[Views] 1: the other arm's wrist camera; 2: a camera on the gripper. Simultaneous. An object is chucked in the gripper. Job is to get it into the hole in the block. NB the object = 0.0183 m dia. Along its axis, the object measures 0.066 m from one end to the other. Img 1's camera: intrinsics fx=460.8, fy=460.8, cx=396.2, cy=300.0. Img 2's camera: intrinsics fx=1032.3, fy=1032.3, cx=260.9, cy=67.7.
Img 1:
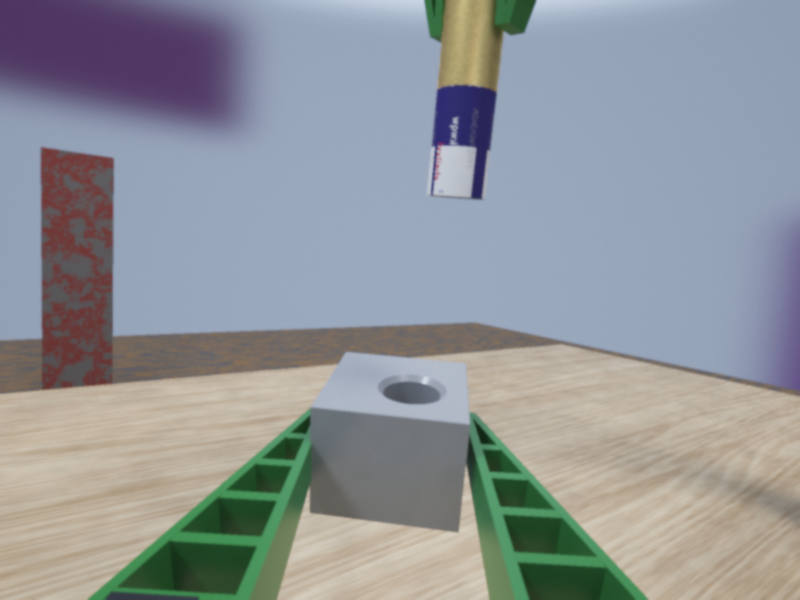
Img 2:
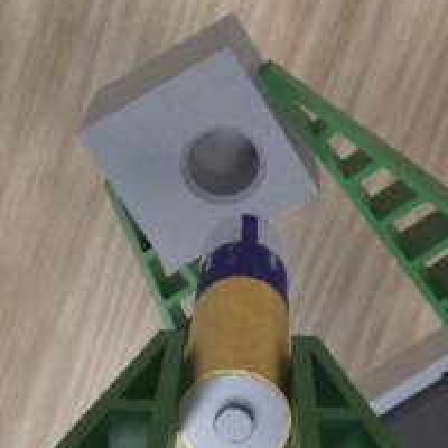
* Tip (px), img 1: (455, 197)
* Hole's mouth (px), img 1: (412, 388)
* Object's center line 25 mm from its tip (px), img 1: (464, 115)
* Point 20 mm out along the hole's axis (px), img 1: (415, 334)
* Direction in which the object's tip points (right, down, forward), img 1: [-0.08, 0.98, 0.20]
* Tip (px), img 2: (244, 252)
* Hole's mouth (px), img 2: (223, 165)
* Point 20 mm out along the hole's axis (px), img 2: (220, 193)
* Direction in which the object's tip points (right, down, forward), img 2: [0.01, -0.23, 0.97]
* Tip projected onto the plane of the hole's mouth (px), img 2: (249, 144)
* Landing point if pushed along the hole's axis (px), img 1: (439, 389)

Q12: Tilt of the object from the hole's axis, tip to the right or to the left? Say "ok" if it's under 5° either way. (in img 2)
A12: ok

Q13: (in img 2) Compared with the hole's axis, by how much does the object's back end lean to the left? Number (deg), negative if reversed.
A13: 1

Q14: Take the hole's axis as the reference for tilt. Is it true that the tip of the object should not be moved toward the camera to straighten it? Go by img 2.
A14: No

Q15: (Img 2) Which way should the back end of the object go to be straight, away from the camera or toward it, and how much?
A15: Away from the camera, 3 degrees.

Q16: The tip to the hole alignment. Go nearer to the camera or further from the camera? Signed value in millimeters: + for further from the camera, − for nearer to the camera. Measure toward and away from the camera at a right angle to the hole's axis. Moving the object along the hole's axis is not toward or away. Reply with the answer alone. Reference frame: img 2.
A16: 6.9

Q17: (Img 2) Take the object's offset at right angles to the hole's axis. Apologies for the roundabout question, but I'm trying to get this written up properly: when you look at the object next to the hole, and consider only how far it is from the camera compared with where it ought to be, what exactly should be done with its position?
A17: Move it farther from the camera

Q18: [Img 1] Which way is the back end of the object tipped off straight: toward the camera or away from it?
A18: The back end is tipped away from the camera.

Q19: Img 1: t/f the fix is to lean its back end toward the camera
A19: true

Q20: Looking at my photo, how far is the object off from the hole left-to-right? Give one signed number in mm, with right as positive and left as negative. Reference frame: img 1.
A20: +9.7 mm
